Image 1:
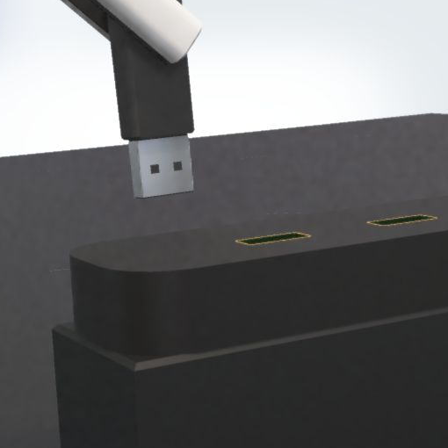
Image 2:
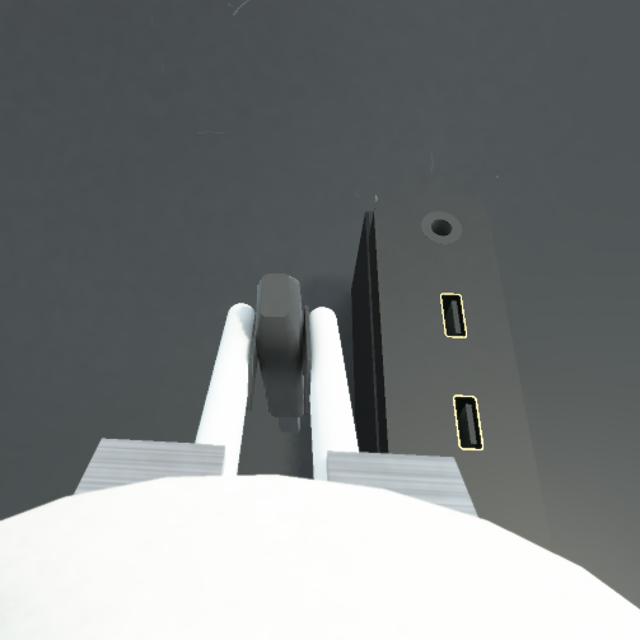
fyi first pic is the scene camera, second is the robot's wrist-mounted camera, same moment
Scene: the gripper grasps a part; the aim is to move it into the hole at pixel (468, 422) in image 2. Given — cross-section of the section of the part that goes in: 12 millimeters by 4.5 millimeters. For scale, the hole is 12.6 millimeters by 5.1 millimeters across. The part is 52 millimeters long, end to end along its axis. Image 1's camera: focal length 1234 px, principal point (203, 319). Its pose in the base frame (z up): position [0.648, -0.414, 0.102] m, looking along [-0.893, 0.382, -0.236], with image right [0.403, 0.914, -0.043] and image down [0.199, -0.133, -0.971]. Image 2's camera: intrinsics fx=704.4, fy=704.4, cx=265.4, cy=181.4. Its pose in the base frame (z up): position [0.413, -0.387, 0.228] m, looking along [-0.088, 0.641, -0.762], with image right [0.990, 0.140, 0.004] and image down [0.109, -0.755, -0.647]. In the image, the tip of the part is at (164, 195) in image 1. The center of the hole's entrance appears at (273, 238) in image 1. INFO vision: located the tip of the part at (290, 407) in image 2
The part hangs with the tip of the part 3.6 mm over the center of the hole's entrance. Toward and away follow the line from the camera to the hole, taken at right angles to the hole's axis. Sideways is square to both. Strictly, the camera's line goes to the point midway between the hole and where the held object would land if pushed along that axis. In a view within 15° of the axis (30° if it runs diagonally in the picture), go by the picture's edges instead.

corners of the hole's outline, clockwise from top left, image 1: (235, 241), (295, 232), (310, 236), (250, 244)
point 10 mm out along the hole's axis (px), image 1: (271, 183)
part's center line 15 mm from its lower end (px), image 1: (156, 122)
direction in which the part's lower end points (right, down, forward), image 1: [0.10, 0.98, 0.17]
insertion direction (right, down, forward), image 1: [0.04, 0.97, 0.24]
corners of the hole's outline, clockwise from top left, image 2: (454, 396), (475, 397), (482, 449), (460, 448)
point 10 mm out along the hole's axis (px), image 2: (477, 405)
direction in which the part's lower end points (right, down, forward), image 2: [0.08, 0.63, 0.77]
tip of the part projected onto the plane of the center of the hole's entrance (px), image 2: (290, 413)
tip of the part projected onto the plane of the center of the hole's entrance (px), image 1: (165, 212)
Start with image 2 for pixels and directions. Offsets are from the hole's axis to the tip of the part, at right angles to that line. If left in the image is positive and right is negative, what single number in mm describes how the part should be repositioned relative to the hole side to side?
-39.9 mm
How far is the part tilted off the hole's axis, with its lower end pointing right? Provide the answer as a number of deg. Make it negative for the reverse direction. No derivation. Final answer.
4.1
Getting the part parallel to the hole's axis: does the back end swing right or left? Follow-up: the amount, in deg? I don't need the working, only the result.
4.1 degrees right
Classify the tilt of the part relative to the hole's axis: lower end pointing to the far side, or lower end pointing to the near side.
far side
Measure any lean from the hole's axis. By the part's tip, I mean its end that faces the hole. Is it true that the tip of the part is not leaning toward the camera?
Yes
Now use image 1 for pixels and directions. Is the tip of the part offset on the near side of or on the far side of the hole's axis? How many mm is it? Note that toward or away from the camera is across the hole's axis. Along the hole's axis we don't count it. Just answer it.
37.1 mm to the far side
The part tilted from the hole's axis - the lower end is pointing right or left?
right
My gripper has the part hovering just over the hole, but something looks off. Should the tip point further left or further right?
Further left.
